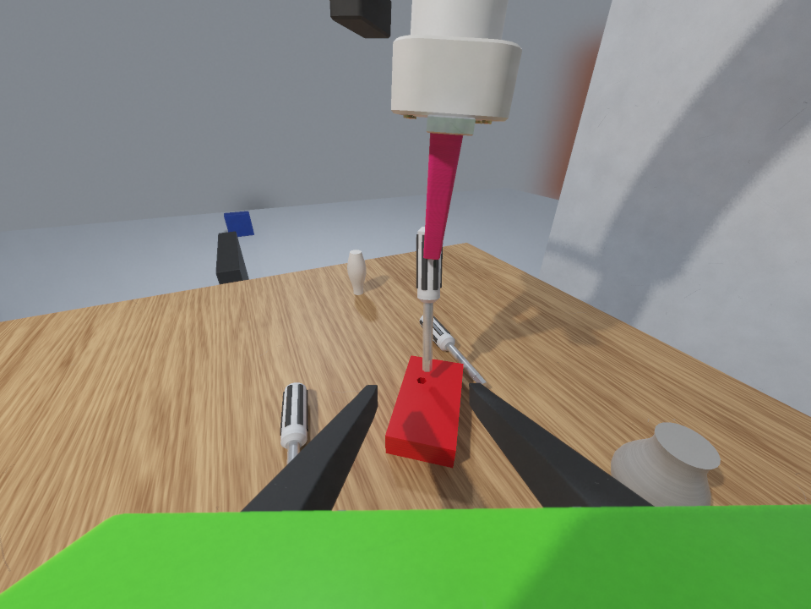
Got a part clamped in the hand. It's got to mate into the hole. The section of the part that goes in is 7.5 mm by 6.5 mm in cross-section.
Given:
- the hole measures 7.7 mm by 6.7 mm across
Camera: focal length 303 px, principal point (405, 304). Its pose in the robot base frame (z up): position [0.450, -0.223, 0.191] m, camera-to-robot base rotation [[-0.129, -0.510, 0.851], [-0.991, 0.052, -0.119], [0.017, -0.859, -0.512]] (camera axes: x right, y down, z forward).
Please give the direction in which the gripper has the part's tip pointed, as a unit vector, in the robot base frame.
[-0.27, 0.02, -0.96]
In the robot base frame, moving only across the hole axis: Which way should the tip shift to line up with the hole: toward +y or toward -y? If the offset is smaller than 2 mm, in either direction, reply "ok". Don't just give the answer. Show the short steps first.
Move to the right ≈ -3.8 mm, along [-0.23, -0.97, 0.00]
Move away from the viewer ≈ -1.1 mm, along [0.97, -0.23, 0.00]
y: -3.8 × -0.97 + -1.1 × -0.23 = 3.9 mm
So: +y
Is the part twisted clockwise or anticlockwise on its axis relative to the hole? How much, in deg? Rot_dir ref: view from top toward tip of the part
Can't tell exactly from this view: probably between 12° clockwise and 23° anticlockwise. A closer look or another angle would help.
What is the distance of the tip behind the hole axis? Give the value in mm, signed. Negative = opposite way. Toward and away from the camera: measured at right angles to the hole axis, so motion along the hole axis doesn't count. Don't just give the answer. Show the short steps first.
Tip at (427, 370), hole at (421, 380)
Gap along the axis ≈ 9.8 mm
Pushed straight in, it lands at (426, 379)
Its miss has a component of 1.0 px away from the viewer
Scale that way ≈ 0.92 px/mm
Offset = 1.0 / 0.92 = 1.1 mm
So: 1.1
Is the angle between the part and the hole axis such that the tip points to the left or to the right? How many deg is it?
3° right
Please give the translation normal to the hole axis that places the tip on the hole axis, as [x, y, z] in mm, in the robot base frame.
[-0.2, 4.0, 0.0]
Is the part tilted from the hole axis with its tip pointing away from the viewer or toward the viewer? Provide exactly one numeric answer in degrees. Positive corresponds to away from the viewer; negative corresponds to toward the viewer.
-15
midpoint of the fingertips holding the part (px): (431, 250)
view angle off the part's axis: 63°
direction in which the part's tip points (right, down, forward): [0.00, 0.96, 0.26]
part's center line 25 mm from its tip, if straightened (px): (429, 344)
